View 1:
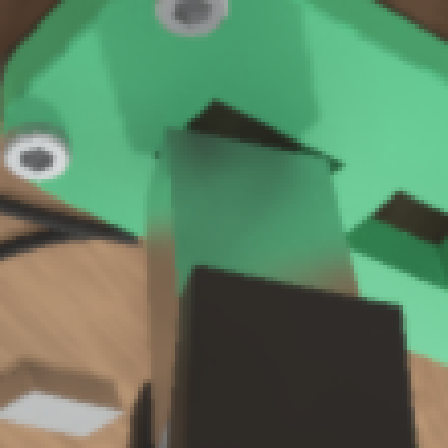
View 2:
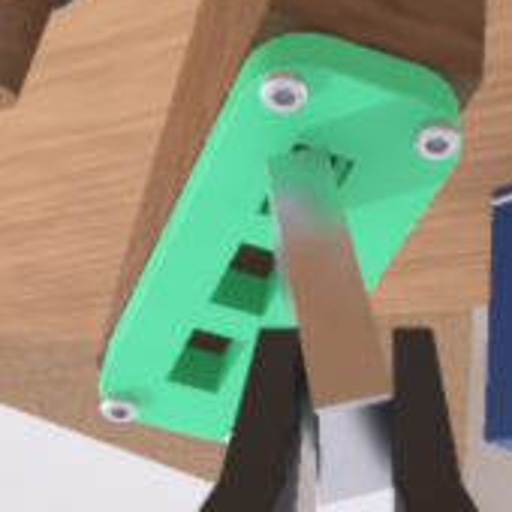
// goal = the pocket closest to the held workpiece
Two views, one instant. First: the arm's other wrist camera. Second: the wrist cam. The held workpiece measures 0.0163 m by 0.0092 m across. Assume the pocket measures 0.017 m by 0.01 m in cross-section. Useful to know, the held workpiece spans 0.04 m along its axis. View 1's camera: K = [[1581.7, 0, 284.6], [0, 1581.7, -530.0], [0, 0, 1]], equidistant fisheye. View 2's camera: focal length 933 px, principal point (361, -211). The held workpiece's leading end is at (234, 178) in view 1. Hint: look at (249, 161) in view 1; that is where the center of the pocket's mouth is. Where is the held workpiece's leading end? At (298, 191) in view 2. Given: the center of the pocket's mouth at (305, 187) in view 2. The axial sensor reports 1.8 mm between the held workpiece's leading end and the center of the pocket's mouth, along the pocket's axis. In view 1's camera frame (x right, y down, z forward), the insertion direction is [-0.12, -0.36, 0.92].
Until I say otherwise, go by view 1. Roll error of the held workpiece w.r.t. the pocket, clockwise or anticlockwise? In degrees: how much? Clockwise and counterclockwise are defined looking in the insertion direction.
23° anticlockwise
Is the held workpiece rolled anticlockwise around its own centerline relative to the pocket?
Yes
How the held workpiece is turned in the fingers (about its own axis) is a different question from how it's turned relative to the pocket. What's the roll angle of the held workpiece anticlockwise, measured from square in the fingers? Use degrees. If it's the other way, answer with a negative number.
0
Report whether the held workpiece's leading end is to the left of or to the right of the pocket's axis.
Left
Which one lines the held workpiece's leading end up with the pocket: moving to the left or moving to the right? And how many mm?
1.7 mm right
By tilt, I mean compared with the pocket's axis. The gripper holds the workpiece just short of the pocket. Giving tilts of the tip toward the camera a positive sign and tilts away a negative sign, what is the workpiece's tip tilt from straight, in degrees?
-15°
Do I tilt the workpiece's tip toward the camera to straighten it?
Yes.
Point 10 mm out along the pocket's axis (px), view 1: (261, 234)
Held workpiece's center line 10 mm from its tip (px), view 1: (242, 232)
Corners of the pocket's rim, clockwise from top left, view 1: (151, 156), (215, 98), (346, 164), (282, 218)
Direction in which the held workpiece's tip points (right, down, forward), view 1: [-0.10, -0.11, 0.99]
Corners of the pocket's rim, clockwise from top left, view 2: (295, 142), (356, 161), (315, 229), (256, 212)
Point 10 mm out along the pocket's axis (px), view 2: (300, 245)
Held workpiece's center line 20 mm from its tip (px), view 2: (322, 303)
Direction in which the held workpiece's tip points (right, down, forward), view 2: [-0.23, -0.36, 0.91]
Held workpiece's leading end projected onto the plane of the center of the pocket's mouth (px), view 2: (298, 180)
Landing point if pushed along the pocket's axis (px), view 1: (233, 165)
